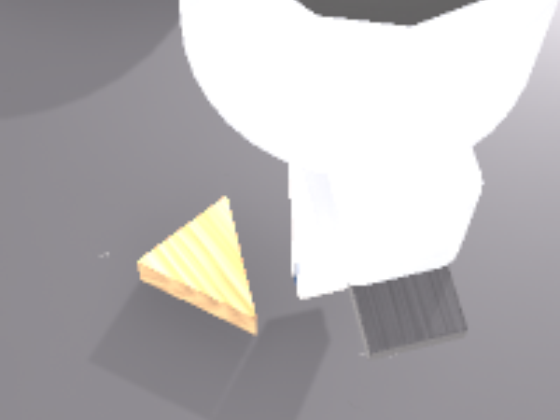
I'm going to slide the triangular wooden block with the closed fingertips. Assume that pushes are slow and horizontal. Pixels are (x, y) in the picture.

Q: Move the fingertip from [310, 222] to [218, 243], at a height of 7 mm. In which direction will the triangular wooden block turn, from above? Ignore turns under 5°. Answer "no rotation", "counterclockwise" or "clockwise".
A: counterclockwise
